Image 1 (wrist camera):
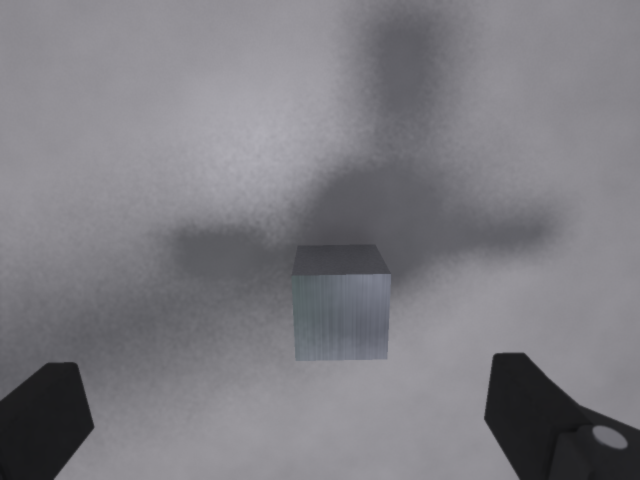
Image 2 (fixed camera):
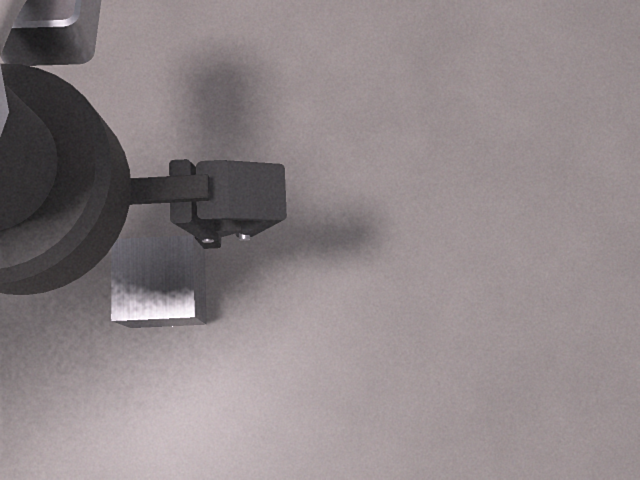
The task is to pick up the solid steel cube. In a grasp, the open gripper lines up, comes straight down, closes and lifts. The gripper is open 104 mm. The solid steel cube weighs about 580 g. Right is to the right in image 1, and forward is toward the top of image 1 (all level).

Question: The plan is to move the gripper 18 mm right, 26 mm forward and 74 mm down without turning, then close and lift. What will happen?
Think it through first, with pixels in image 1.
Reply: Open fingertips: [226, 227] and [457, 221]
Their height above the table: 26 mm
Way in: clear.
Between the pads: nothing. They close 9 mm to the side of it.
Answer: The fingers miss it, and close on air.
